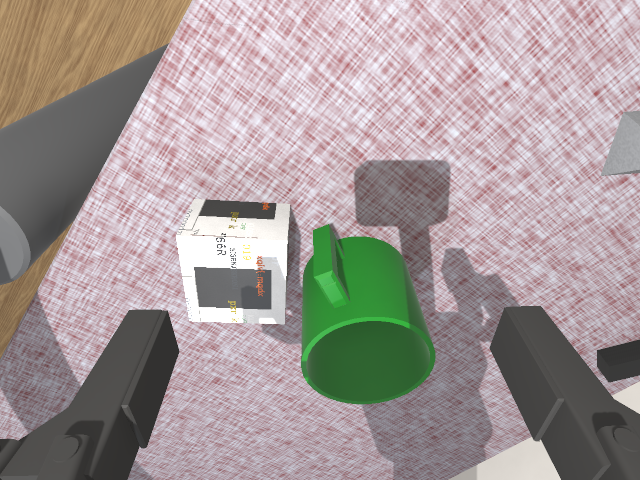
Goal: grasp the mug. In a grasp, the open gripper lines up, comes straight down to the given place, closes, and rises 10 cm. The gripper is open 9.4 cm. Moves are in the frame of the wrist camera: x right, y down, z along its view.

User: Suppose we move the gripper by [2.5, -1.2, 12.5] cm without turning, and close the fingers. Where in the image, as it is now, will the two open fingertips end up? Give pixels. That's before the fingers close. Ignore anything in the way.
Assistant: [292, 263] and [446, 262]

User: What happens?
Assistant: It's held firmly, and lifts cleanly.

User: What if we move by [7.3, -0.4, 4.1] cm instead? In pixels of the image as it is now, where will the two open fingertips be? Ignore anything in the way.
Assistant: [398, 297] and [632, 295]

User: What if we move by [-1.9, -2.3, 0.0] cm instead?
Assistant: [109, 251] and [432, 250]
